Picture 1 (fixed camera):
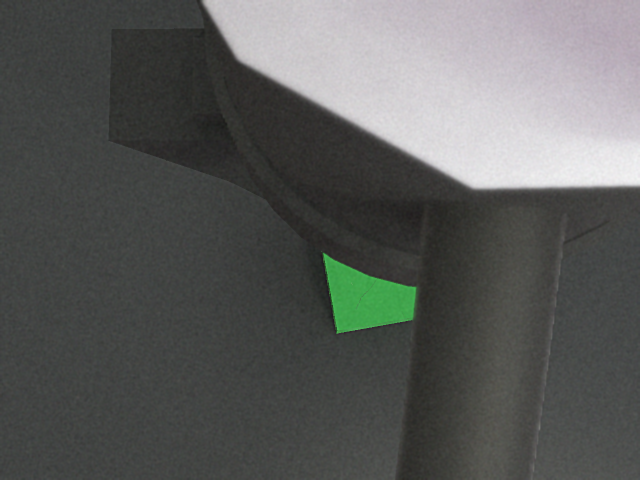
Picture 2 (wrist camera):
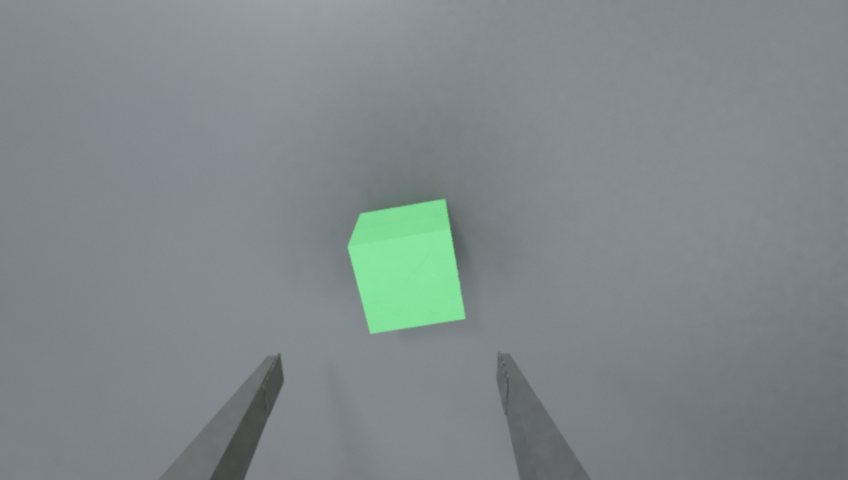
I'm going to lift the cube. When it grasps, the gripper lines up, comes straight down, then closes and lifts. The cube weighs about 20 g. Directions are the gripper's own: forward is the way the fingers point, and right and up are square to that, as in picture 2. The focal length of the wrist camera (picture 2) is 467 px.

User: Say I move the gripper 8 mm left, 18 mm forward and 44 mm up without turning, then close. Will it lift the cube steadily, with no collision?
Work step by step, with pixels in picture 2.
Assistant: Open fingertips: [256, 205] and [469, 203]
Their height above the table: 14 mm
Way in: clear.
The fingers overlap it by 14 mm from their tips.
They meet a corner or a slope.
That's too steep for friction to hold.
Answer: No.

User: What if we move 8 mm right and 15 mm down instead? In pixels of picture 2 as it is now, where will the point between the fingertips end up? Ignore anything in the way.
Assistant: [419, 407]

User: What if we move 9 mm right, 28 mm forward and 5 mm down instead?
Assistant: [422, 328]

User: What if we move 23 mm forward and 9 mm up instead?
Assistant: [393, 300]

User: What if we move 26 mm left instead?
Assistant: [300, 367]

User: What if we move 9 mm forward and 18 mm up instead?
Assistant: [389, 298]

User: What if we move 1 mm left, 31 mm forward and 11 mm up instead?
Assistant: [392, 284]

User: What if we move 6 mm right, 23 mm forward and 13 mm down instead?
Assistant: [412, 355]
